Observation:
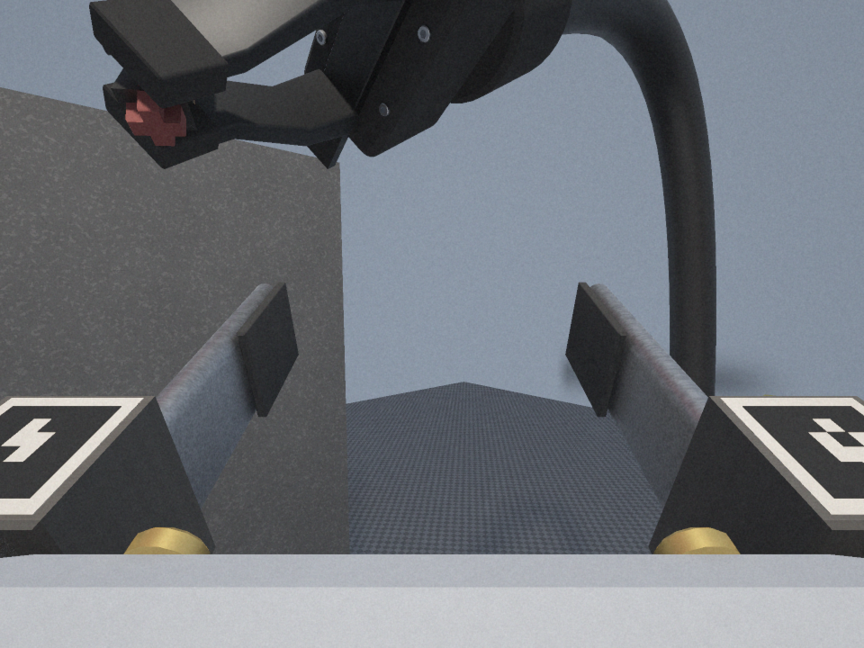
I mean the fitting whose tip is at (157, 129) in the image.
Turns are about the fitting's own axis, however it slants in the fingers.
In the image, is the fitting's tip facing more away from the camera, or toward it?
Toward
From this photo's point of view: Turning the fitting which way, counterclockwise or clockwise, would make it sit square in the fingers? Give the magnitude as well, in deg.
16° clockwise
